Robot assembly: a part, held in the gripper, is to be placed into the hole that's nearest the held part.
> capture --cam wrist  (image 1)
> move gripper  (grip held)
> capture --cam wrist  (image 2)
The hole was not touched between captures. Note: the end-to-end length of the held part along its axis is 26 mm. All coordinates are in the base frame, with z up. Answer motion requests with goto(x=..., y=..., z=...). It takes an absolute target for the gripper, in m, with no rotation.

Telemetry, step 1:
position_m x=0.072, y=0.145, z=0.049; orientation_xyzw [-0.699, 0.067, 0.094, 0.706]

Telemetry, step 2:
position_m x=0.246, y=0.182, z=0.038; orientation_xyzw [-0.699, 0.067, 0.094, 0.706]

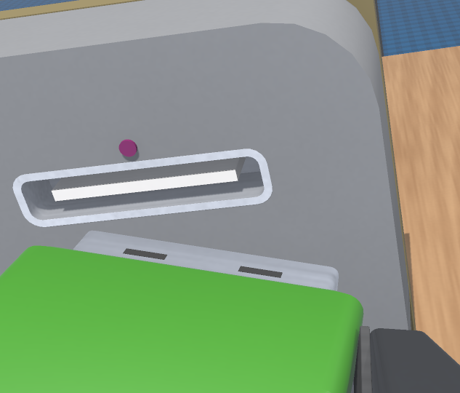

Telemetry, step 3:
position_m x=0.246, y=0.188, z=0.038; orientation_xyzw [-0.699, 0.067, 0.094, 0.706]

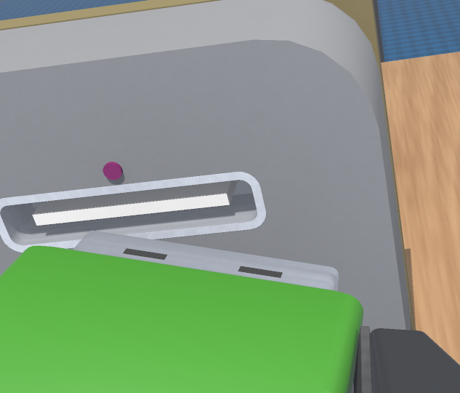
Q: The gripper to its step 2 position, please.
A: goto(x=0.246, y=0.182, z=0.038)
